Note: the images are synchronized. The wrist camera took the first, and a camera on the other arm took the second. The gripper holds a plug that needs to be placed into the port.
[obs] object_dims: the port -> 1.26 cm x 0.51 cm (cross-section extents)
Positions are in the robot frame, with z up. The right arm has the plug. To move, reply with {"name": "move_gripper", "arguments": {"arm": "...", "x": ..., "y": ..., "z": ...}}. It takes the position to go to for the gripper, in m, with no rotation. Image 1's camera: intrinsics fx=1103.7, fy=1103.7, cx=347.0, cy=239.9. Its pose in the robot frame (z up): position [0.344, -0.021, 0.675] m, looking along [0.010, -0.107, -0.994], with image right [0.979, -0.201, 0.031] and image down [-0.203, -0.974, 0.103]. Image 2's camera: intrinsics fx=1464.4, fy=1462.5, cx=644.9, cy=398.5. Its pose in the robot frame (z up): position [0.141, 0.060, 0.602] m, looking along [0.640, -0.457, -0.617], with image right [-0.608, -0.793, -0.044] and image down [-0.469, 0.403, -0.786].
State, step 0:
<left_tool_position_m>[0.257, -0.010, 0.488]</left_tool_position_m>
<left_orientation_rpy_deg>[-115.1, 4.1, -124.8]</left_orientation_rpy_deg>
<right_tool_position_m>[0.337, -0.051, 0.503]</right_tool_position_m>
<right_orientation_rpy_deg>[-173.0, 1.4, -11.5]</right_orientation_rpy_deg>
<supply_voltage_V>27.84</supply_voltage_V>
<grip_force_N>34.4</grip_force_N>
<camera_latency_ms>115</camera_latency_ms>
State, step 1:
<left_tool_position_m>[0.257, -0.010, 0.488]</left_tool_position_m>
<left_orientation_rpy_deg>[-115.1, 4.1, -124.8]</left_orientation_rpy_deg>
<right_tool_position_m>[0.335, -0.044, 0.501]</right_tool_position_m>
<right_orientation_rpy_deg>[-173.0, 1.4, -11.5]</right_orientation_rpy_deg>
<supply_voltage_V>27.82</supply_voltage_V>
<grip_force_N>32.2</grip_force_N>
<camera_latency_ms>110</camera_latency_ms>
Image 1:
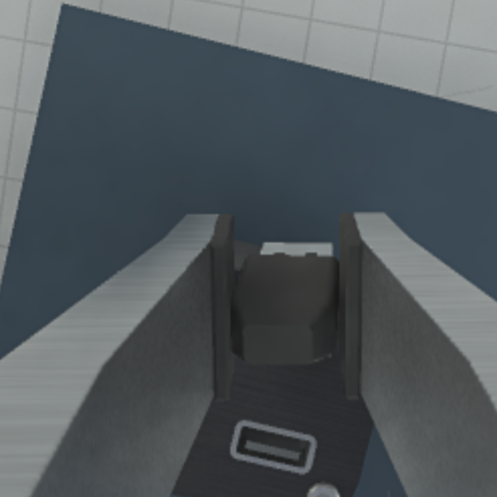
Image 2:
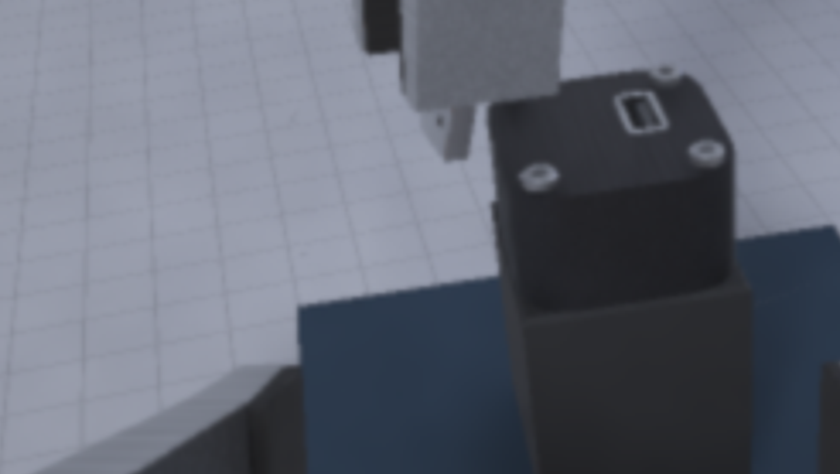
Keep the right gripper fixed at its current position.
{"name": "move_gripper", "arguments": {"arm": "right", "x": 0.335, "y": -0.044, "z": 0.501}}
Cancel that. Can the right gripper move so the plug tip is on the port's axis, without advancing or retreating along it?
{"name": "move_gripper", "arguments": {"arm": "right", "x": 0.324, "y": -0.076, "z": 0.501}}
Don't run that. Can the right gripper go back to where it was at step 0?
{"name": "move_gripper", "arguments": {"arm": "right", "x": 0.337, "y": -0.051, "z": 0.503}}
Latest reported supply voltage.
27.82 V
